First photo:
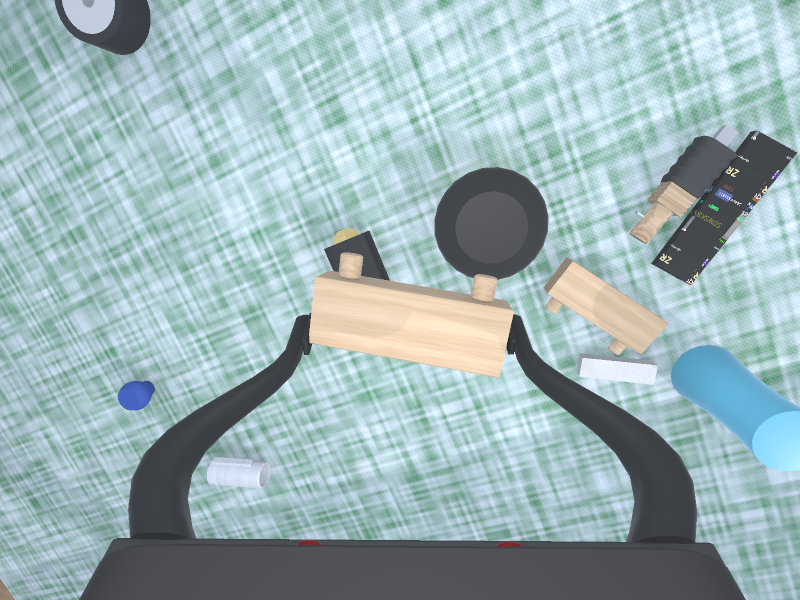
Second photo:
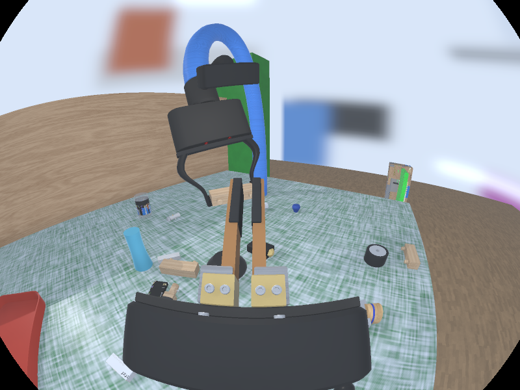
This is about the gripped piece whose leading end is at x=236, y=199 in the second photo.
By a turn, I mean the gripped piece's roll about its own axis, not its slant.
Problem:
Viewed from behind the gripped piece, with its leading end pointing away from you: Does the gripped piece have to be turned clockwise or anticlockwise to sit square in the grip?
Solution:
clockwise
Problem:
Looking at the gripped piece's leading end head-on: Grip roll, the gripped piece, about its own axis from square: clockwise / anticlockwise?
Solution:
clockwise
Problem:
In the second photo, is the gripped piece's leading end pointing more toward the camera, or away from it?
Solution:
toward
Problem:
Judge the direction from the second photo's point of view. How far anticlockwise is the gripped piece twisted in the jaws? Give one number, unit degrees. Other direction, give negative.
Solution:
-5
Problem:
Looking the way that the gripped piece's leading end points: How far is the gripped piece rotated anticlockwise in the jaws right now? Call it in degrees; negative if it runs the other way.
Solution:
5
